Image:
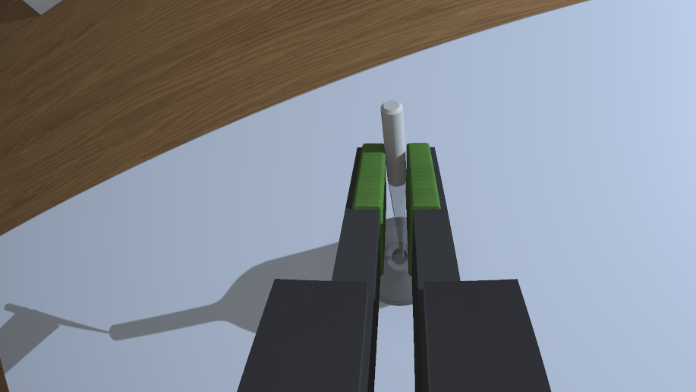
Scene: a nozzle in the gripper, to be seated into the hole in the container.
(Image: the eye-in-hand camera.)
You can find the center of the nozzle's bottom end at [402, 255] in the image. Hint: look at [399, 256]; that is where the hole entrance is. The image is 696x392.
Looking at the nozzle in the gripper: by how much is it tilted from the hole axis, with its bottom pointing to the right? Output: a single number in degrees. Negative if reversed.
2
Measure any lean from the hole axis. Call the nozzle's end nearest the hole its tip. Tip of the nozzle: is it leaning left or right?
Right.
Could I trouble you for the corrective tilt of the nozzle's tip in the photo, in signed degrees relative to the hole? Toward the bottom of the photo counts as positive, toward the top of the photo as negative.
-30°
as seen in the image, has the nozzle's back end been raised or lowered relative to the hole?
it's been raised.
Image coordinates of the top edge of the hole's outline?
[399, 248]
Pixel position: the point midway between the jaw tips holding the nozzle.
[396, 174]
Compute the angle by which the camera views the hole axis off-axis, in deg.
2
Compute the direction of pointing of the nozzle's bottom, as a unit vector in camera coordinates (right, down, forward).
[0.10, 0.69, 0.72]
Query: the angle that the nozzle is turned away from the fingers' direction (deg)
71
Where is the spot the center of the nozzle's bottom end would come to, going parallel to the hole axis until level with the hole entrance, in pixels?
[402, 256]
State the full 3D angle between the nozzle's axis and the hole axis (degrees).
30
